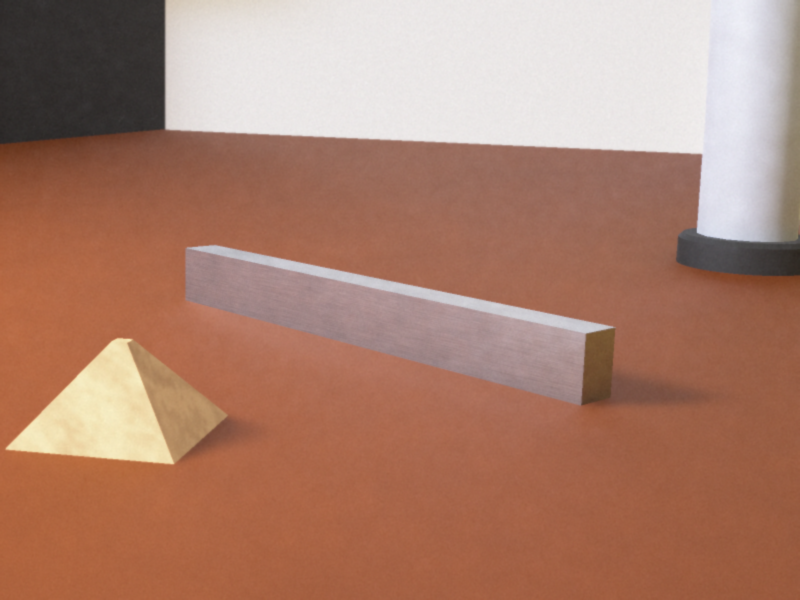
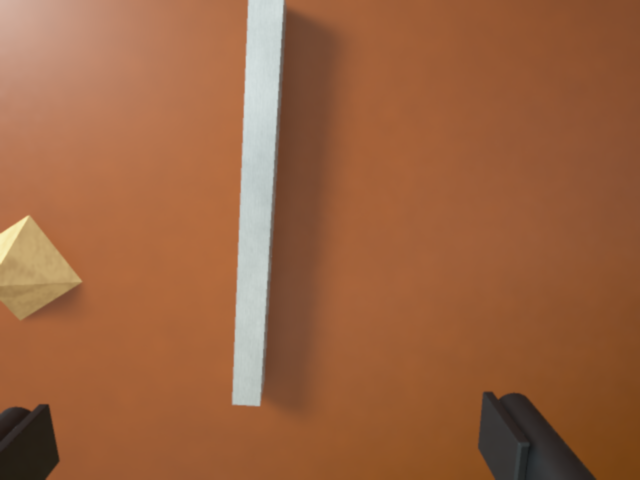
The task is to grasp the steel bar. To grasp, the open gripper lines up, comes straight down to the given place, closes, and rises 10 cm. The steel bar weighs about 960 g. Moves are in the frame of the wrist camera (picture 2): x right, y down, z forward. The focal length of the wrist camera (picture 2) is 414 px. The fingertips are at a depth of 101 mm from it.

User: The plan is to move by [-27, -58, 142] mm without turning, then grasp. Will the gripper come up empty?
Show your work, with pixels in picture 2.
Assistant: Open fingertips: [164, 219] and [340, 216]
Their height above the table: 29 mm
Way in: clear.
Between the pads: nothing. They close 2 mm short of it.
Answer: Yes.

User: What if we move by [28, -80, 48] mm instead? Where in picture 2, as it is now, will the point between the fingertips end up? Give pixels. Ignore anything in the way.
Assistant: [364, 143]

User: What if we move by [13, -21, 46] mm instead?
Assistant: [321, 308]

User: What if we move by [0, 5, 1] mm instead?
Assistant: [270, 446]

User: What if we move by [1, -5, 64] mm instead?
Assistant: [292, 340]

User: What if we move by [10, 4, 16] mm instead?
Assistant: [312, 414]

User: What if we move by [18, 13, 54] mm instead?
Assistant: [336, 396]
